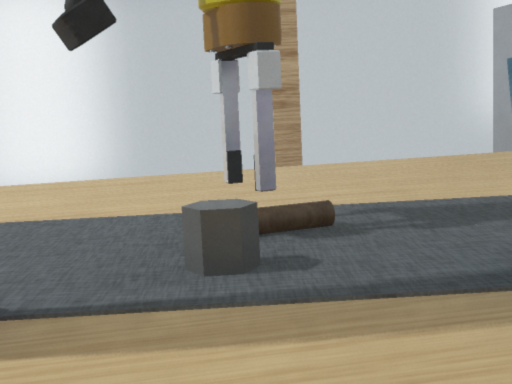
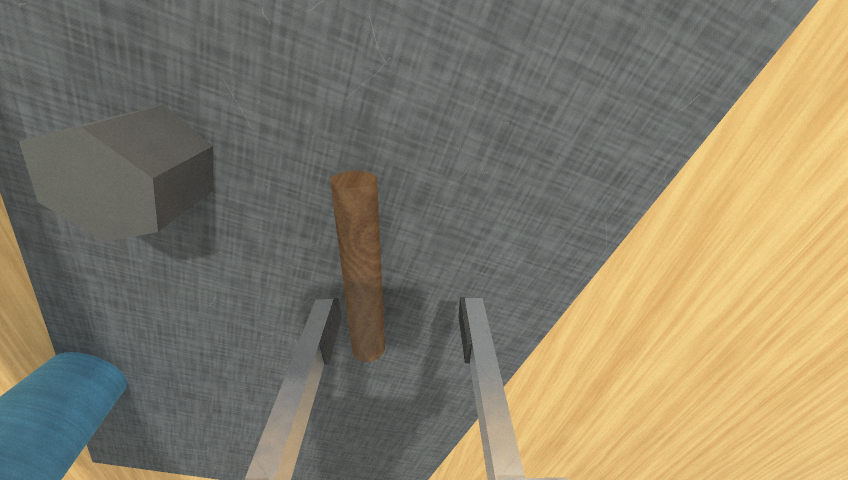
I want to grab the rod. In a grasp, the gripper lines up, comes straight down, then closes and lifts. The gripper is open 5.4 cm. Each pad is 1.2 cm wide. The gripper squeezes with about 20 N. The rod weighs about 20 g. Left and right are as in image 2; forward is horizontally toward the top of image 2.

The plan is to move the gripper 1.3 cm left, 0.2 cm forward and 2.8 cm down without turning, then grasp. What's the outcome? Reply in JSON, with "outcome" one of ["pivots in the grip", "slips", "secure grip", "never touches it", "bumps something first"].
{"outcome": "secure grip"}

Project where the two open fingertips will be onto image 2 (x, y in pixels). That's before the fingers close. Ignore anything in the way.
(325, 266) and (428, 265)
